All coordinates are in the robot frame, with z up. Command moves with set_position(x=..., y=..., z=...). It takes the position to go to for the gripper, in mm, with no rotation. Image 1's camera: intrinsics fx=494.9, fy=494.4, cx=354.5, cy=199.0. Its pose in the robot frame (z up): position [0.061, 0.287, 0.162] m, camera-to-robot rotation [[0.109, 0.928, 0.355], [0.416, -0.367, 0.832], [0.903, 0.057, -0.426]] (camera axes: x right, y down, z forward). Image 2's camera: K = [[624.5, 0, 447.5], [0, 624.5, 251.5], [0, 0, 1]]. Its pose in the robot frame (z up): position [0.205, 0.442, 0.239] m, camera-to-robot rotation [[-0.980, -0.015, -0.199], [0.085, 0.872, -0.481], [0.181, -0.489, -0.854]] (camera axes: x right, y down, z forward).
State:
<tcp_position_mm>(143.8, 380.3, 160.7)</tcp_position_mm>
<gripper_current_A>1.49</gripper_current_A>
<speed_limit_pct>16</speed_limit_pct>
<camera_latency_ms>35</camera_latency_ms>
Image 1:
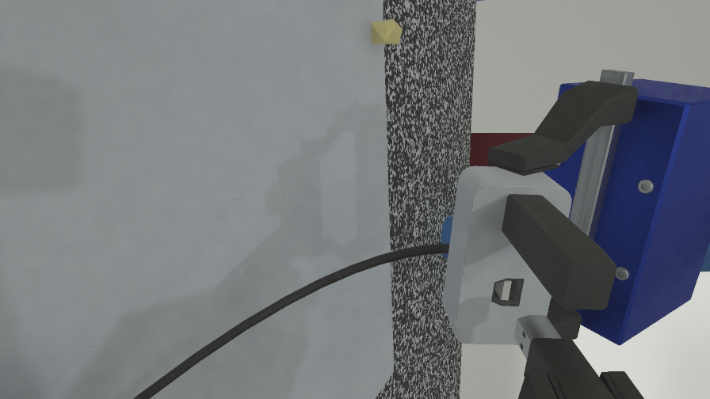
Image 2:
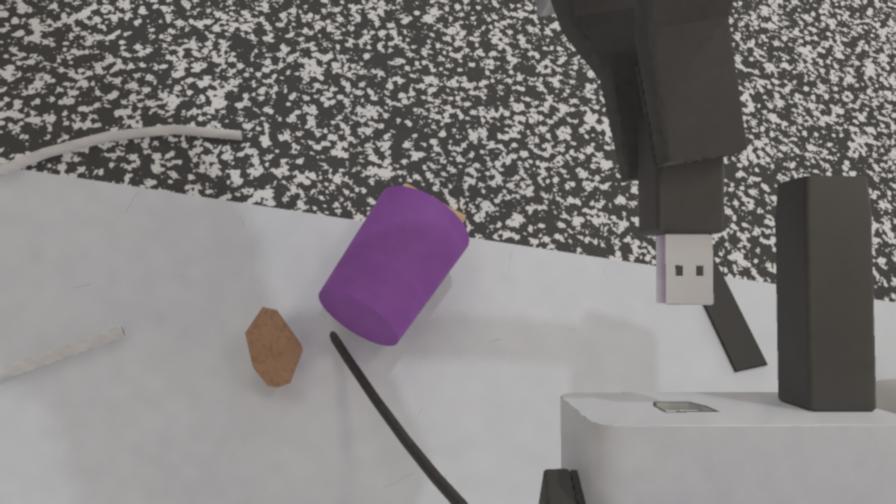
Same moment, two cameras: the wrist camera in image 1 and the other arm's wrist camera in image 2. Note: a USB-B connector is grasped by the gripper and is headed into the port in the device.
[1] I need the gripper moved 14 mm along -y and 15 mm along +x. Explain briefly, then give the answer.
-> Now at (143.8, 380.3, 160.7)
Move by (15.0, -14.0, 0.0)
x: 143.8 + 15.0 = 158.8
y: 380.3 - 14.0 = 366.3
z: 160.7 + 0.0 = 160.7
Final answer: set_position(x=158.8, y=366.3, z=160.7)
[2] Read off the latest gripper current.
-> 1.49 A
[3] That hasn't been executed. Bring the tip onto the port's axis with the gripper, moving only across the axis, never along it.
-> set_position(x=143.8, y=380.3, z=160.7)
